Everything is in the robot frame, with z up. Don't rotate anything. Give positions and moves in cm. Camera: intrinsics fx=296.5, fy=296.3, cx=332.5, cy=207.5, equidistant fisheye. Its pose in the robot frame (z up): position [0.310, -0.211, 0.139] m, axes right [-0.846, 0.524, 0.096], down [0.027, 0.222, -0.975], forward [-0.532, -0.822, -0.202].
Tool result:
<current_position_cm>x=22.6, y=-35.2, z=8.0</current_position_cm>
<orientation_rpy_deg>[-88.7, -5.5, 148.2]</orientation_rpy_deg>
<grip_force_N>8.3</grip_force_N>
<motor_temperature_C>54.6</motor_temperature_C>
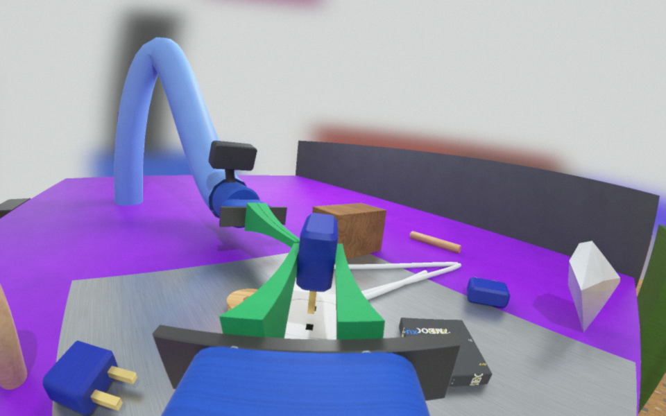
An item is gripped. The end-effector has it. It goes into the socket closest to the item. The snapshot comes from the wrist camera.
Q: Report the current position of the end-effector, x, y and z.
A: x=22.6, y=-35.2, z=8.0

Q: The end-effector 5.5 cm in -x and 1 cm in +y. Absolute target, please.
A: x=17.1, y=-34.2, z=8.0

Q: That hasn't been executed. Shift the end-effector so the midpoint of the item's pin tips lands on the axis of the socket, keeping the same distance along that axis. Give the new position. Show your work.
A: Now at x=22.6, y=-35.2, z=8.0
Move by x=-0.1, y=-0.1, z=0.0
x: 22.6 - 0.1 = 22.5
y: -35.2 - 0.1 = -35.3
z: 8.0 + 0.0 = 8.0
Answer: x=22.5, y=-35.3, z=8.0
